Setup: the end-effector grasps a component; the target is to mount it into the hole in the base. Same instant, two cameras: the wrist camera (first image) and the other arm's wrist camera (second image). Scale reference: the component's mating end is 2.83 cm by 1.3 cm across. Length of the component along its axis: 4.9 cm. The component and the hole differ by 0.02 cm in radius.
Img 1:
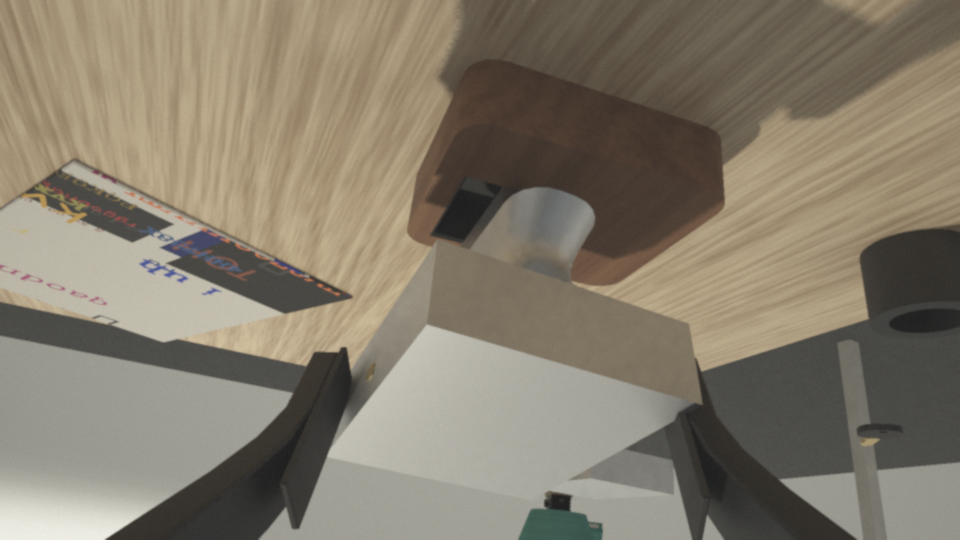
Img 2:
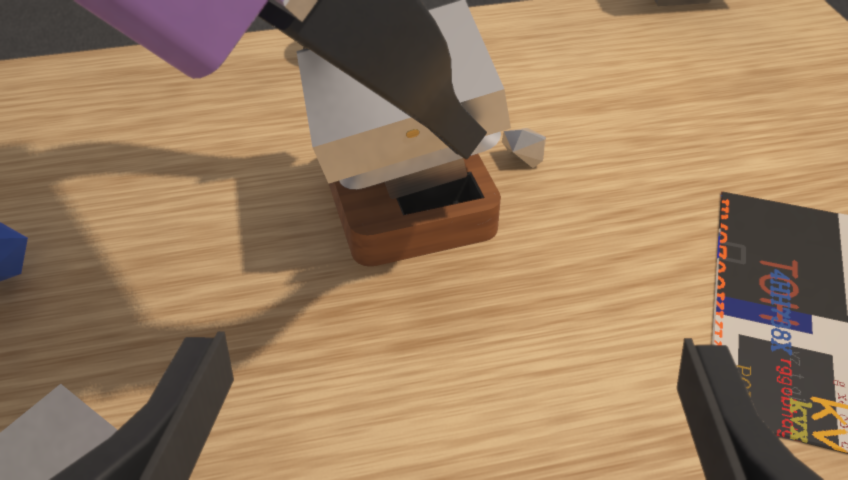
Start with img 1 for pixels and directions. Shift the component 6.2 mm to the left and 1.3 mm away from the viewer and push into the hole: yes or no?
No. Tilt the component's tail end 2° to the left and 12° away from the viewer, pivoting on its tip. Roll it 5° anticlockwise, as seen from its tail end. Then make that move, and push it straight in.

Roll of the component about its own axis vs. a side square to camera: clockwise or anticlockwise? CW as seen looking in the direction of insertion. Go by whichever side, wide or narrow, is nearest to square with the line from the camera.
clockwise

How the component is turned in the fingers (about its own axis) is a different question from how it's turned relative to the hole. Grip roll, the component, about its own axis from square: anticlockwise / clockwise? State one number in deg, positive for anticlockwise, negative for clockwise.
-29
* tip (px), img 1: (501, 231)
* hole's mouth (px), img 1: (476, 216)
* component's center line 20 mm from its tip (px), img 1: (497, 303)
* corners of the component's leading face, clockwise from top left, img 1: (503, 186), (554, 205), (499, 270), (453, 255)
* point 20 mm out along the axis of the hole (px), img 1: (466, 294)
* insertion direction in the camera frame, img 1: [0.11, -0.90, 0.42]
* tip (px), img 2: (425, 176)
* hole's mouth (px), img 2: (438, 192)
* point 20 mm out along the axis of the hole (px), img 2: (438, 149)
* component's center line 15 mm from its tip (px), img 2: (416, 146)
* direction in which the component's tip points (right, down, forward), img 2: [0.21, 0.61, 0.76]
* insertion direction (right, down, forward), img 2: [0.00, 0.69, 0.72]
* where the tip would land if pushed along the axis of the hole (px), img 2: (425, 184)
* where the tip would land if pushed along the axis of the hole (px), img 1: (502, 216)
